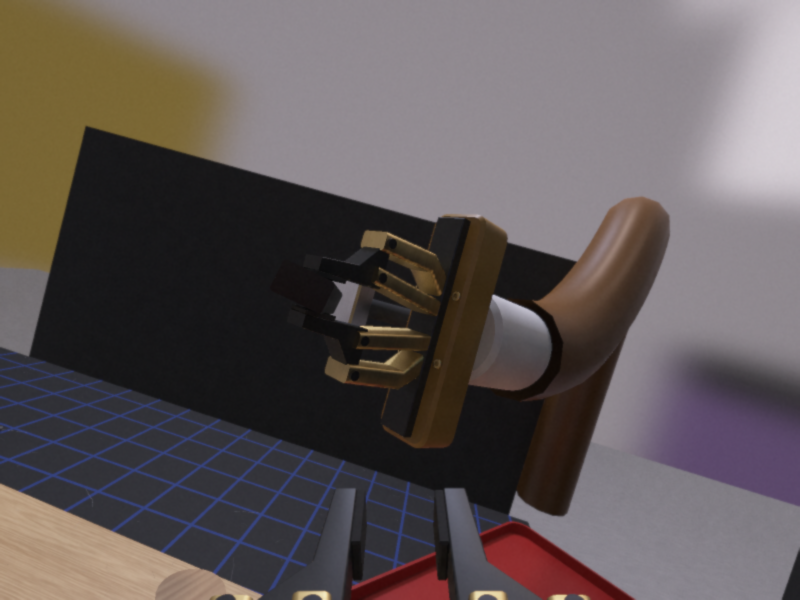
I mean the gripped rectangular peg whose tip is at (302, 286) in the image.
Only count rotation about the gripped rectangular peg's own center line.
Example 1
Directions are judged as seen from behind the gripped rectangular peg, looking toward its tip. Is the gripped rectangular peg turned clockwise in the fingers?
No
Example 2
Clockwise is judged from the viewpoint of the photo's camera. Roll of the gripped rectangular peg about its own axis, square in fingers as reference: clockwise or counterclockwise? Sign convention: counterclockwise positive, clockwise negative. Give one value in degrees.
-10.0
